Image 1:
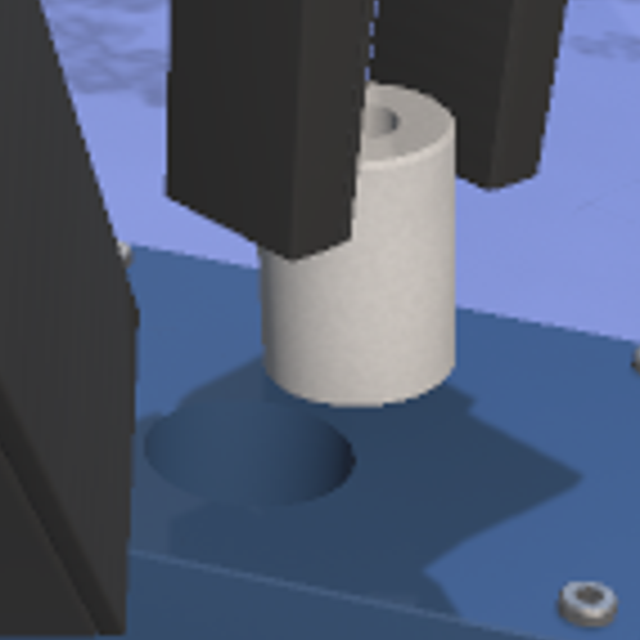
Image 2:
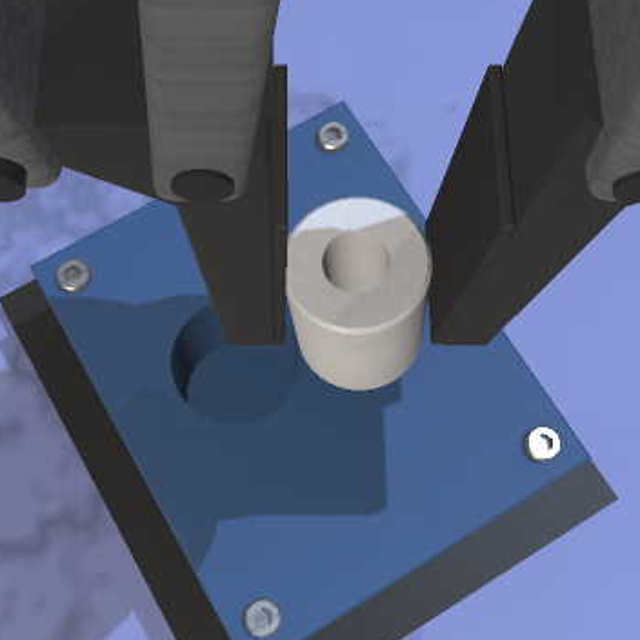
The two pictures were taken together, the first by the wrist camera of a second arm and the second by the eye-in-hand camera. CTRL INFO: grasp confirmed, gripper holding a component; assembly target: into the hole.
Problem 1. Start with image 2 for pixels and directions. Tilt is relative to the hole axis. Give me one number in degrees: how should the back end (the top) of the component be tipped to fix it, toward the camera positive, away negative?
+3°
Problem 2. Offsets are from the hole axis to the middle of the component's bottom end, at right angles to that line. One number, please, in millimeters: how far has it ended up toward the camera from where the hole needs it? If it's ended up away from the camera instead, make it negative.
-5.9 mm
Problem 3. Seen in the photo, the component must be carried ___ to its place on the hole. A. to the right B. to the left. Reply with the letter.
B
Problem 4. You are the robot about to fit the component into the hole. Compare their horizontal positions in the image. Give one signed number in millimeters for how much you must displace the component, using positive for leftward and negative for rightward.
+18.8 mm
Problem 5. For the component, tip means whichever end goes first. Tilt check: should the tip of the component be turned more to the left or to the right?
left
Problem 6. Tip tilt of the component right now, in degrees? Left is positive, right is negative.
-6°
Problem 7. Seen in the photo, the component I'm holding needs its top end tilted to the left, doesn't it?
No
